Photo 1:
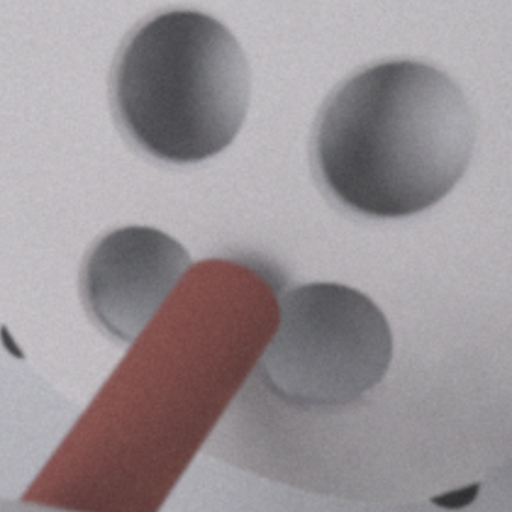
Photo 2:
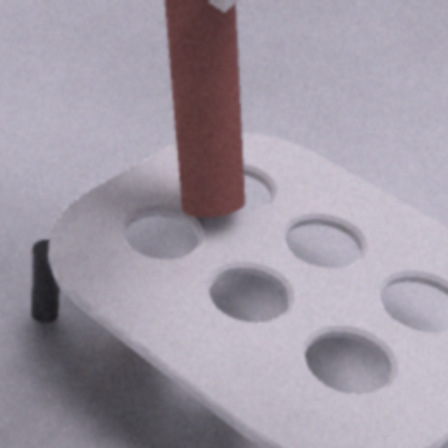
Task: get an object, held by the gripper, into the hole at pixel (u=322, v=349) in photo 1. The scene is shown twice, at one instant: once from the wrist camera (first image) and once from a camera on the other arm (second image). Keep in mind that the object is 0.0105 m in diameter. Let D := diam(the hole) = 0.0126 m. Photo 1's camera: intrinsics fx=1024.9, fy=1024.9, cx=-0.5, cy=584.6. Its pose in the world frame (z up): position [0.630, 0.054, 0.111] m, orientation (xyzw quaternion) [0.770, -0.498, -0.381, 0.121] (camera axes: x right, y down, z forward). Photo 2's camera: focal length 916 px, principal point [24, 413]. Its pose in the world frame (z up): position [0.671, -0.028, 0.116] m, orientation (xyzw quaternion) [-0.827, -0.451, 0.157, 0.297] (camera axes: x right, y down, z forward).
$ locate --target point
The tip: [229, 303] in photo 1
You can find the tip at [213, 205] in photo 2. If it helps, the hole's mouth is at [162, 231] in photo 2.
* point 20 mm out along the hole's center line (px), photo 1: [260, 448]
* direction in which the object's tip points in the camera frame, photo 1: [0.54, -0.76, 0.36]
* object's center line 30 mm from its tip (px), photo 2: [200, 15]
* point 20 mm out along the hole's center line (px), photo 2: [178, 126]
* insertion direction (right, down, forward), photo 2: [-0.01, 0.63, 0.77]
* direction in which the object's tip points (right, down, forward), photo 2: [0.17, 0.84, 0.51]
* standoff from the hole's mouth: 2.1 mm
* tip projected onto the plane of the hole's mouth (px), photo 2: [211, 215]
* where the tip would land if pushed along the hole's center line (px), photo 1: [236, 295]

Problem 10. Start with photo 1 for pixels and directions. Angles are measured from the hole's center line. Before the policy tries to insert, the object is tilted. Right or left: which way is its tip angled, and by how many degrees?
Right, 6.9 degrees

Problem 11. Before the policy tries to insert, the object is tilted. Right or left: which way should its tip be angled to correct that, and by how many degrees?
Left, 6.9 degrees

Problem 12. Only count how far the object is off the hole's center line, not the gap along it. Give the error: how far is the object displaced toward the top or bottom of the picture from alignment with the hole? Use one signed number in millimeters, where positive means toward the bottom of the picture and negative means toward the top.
-3.5 mm

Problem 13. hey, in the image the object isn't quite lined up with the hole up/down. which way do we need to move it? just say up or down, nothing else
down

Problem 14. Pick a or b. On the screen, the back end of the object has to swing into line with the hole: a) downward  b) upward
b

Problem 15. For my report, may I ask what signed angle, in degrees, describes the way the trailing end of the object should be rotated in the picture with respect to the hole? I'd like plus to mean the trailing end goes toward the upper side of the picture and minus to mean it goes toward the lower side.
+20.7°

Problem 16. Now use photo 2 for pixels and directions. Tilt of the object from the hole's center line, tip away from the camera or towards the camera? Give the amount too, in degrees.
towards, 16.8°

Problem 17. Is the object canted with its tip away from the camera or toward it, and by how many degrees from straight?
Tip toward the camera, 16.8°

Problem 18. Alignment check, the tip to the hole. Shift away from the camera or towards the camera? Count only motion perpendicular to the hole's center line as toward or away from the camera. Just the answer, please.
towards

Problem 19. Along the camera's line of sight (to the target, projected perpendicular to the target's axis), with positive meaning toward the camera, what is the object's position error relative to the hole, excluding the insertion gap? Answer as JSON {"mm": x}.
{"mm": -6.1}
